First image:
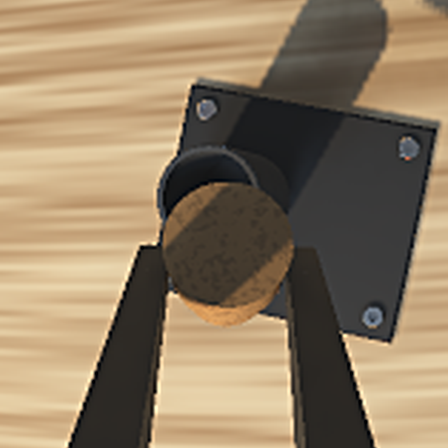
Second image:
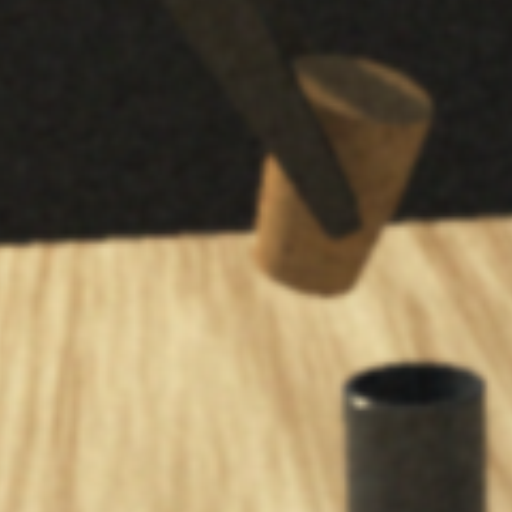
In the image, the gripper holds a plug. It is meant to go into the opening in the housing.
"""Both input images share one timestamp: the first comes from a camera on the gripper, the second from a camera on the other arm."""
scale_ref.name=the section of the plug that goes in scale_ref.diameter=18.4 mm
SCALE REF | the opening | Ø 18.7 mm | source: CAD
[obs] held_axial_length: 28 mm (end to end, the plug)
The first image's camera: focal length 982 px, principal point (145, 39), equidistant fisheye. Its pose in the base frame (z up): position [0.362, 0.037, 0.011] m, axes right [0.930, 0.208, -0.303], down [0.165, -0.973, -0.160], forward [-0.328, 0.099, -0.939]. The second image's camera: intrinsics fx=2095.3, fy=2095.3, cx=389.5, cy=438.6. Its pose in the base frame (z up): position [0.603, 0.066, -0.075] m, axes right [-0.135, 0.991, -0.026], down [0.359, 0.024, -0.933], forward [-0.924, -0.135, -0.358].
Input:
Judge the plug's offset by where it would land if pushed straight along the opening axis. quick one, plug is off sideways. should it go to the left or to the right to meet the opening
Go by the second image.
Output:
to the right
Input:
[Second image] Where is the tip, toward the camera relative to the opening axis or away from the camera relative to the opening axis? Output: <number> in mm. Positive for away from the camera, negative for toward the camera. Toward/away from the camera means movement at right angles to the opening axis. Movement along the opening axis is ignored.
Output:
-9.5
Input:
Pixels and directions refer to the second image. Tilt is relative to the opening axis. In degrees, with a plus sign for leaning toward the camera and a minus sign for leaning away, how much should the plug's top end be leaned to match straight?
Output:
-12.1°
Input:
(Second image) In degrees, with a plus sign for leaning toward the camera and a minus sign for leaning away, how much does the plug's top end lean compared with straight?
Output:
+12.1°
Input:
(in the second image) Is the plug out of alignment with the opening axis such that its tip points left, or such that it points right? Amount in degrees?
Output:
left, 18.0°
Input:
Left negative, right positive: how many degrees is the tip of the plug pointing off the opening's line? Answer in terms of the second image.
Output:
-18.0°
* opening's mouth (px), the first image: (207, 197)
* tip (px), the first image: (226, 284)
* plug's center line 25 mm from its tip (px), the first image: (227, 248)
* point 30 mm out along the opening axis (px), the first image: (164, 196)
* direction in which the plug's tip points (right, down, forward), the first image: [0.07, 0.45, 0.89]
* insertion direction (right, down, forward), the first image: [0.30, 0.16, 0.94]
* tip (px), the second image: (305, 268)
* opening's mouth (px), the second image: (414, 383)
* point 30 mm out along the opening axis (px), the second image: (409, 183)
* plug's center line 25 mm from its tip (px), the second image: (355, 108)
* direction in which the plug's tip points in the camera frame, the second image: [-0.29, 0.81, 0.52]
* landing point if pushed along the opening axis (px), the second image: (311, 409)
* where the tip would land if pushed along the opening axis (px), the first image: (250, 276)
